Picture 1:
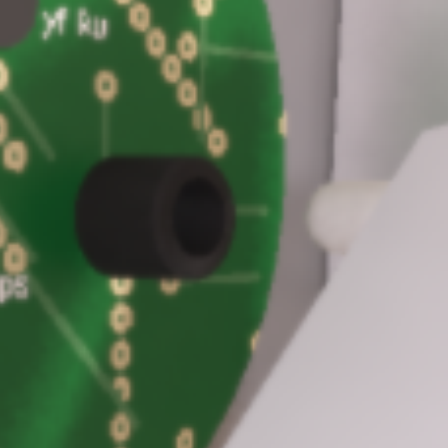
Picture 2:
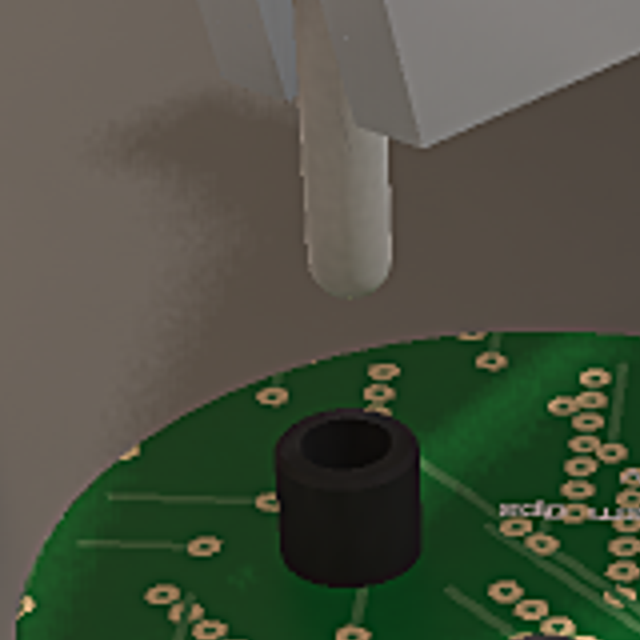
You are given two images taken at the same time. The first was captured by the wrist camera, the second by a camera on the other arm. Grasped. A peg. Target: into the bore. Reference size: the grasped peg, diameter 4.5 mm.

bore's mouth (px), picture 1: (199,217)
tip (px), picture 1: (313,217)
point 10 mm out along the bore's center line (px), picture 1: (325,218)
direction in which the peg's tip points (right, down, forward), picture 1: [-0.87, -0.01, 0.49]
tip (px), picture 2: (351,292)
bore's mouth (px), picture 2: (346,443)
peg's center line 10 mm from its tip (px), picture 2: (343,122)
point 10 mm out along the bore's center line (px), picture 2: (337,285)
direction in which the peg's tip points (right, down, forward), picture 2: [0.04, 0.72, 0.69]
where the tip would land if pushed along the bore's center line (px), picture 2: (359,444)
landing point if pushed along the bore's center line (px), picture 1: (191,216)
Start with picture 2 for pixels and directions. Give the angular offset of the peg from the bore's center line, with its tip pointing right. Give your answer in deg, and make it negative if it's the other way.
0
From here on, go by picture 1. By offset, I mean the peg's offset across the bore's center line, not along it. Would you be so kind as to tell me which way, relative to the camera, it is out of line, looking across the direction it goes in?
Toward the camera
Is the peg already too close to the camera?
Yes
